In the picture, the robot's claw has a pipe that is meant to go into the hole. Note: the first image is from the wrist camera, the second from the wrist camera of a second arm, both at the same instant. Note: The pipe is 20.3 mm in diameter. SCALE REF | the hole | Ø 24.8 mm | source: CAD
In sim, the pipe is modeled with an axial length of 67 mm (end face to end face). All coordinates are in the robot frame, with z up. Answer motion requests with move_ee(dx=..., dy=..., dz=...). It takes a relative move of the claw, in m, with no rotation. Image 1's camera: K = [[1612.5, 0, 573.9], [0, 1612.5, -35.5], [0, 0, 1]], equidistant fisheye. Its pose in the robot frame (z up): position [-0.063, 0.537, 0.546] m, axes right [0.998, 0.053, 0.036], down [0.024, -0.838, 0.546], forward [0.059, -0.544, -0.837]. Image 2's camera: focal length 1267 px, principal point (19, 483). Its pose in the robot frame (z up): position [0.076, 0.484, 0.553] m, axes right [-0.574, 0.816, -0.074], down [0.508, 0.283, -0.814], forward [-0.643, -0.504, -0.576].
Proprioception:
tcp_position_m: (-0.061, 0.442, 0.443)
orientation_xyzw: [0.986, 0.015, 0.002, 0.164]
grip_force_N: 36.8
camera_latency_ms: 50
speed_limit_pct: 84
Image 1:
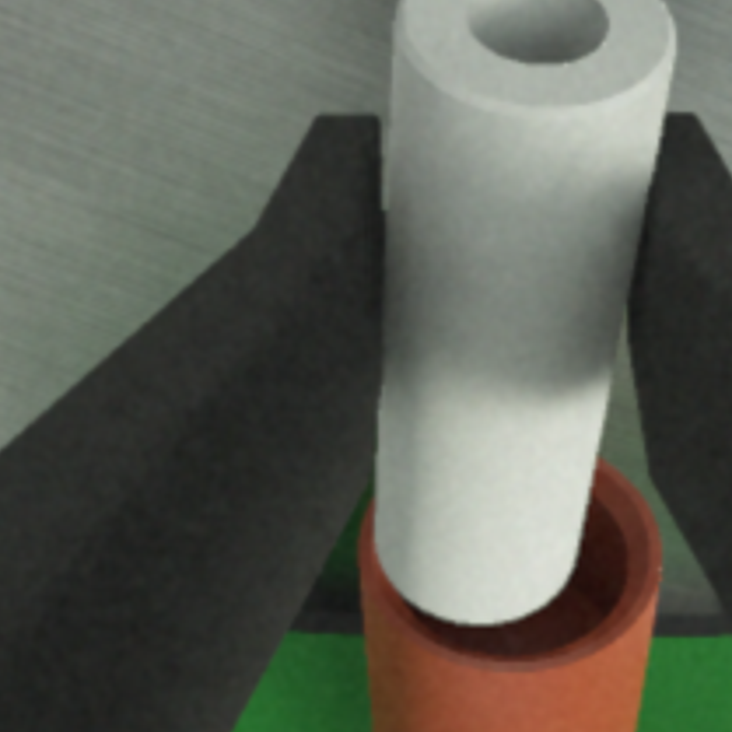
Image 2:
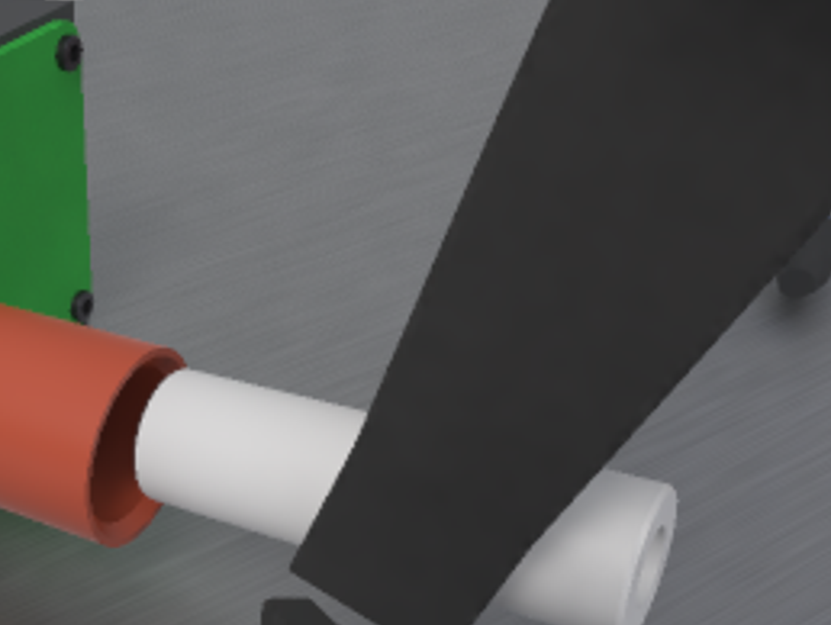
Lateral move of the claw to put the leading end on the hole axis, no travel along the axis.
move_ee(dx=0.004, dy=0.000, dz=-0.001)
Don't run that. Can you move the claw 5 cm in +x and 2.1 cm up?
move_ee(dx=0.050, dy=0.000, dz=0.021)
